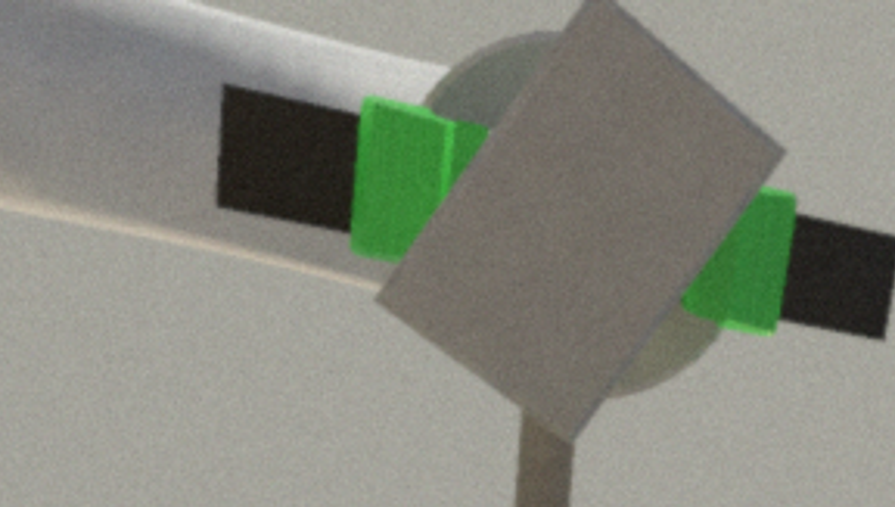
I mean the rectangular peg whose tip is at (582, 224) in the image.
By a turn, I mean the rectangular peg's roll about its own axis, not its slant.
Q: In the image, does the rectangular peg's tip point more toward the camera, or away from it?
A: Toward
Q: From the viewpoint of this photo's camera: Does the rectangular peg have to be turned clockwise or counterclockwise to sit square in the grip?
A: Counterclockwise
